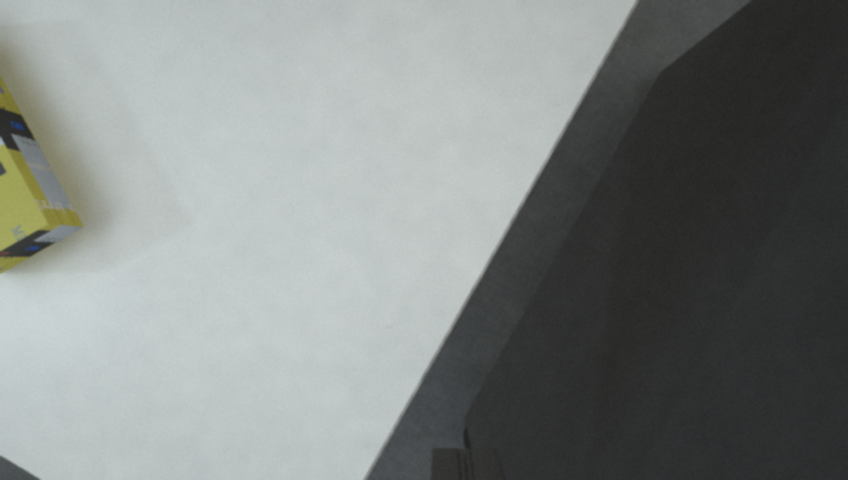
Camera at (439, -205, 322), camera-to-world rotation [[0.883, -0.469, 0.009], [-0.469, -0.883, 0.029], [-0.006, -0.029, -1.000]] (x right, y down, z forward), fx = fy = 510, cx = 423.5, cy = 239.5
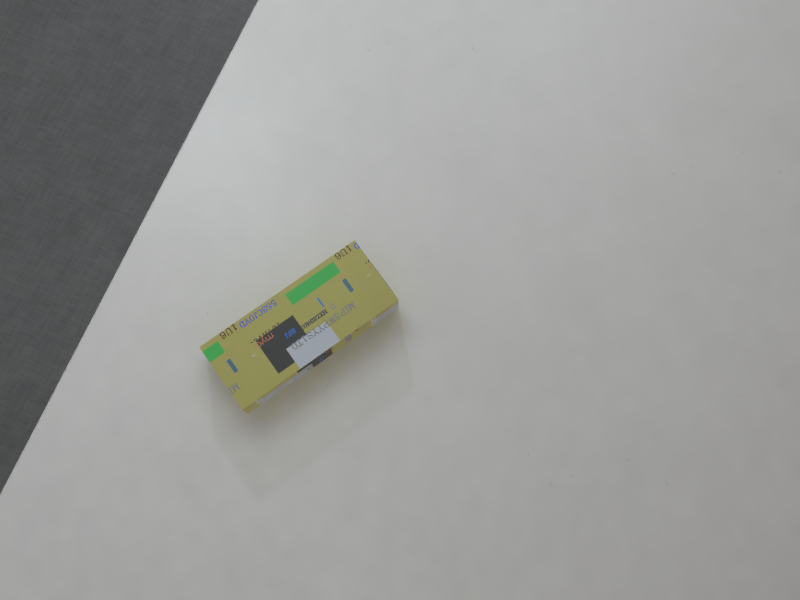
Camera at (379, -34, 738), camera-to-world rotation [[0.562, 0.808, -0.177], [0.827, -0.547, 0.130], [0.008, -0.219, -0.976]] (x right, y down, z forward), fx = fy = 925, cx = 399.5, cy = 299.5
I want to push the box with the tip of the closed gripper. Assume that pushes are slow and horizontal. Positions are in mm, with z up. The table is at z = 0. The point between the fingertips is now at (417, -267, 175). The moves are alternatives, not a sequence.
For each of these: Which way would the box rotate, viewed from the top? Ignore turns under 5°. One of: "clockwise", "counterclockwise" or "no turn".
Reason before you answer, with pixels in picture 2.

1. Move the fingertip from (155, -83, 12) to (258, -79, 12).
Center of mass: (301, 326)
Path: (184, 305) to (256, 409)
Looking along the push, its line passes 66 mm right of the center of mass.
Pushing on the right turns it counterclockwise.
Answer: counterclockwise

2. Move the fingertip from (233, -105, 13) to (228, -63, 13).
Center of mass: (301, 326)
Path: (211, 401) to (253, 366)
The line of the push goes through the center of mass.
That leaves almost no lever to turn it.
Answer: no turn

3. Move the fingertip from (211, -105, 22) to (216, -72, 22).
Center of mass: (301, 326)
Path: (194, 376) to (234, 358)
Looking along the push, its line passes 2 mm right of the center of mass.
That leaves almost no lever to turn it.
Answer: no turn
